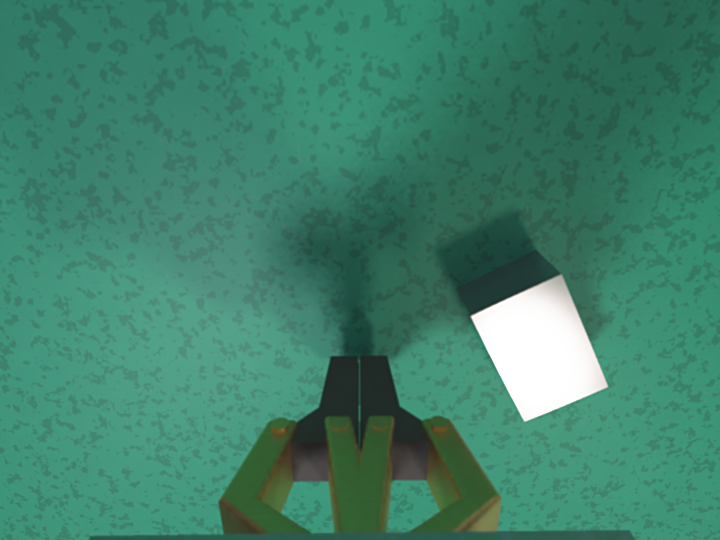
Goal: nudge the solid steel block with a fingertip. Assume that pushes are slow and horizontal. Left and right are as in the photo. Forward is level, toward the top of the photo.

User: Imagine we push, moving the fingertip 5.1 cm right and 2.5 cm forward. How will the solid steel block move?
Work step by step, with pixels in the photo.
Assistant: The push goes from (359, 372) to (520, 304).
In the photo, it goes mostly right.
The center of mass is at (530, 335).
The push's line passes above the center of mass.
Pushing right, above the center of mass, turns it clockwise.
Answer: It slides, and turns clockwise by about 45° (seen from above).

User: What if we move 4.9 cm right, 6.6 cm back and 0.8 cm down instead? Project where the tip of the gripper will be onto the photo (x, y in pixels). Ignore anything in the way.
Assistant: (481, 499)
